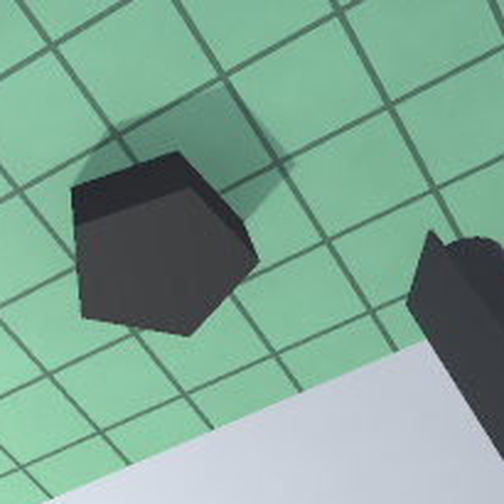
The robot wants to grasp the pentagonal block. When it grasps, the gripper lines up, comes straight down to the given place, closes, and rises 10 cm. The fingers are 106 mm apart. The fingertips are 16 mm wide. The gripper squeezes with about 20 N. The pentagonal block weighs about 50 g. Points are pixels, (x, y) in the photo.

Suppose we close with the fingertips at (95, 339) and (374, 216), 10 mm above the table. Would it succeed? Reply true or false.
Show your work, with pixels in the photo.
Way in: clear.
The fingers overlap it by 12 mm from their tips.
They meet a corner or a slope.
That's too steep for friction to hold.
Answer: false
